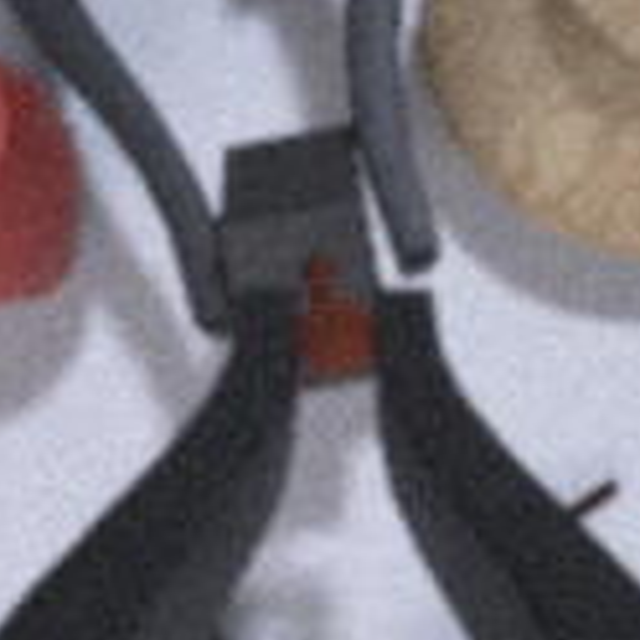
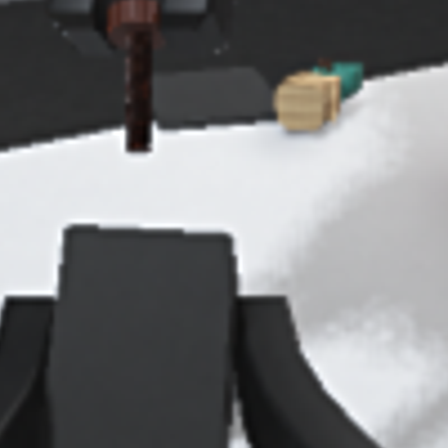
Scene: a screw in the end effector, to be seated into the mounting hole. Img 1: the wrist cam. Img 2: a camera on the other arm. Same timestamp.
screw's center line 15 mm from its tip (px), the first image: (331, 320)
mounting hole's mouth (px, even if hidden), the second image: (141, 243)
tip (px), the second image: (138, 150)
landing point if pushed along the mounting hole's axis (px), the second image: (130, 232)
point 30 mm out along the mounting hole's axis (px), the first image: (325, 371)
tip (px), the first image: (318, 271)

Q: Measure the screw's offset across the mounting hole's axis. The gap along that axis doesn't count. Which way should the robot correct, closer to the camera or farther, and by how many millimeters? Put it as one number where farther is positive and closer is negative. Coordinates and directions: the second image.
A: +6 mm

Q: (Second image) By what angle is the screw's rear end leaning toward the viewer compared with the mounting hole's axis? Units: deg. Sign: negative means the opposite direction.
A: -2
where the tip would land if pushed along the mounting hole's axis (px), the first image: (315, 237)
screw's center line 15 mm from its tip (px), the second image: (139, 54)
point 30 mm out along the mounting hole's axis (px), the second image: (158, 51)
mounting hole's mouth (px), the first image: (317, 272)
